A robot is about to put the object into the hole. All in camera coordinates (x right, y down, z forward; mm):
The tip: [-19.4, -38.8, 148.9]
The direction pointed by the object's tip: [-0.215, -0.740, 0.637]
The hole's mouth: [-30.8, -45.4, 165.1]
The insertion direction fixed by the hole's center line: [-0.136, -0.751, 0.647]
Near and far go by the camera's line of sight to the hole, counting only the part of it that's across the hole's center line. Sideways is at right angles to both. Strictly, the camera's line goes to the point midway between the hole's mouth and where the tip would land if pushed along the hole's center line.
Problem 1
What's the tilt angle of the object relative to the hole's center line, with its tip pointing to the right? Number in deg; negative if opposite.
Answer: -5
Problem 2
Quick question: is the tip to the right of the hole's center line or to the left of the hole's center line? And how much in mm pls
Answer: 9 mm right
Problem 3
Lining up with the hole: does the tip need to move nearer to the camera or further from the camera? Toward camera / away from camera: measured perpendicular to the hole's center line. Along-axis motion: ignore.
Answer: further
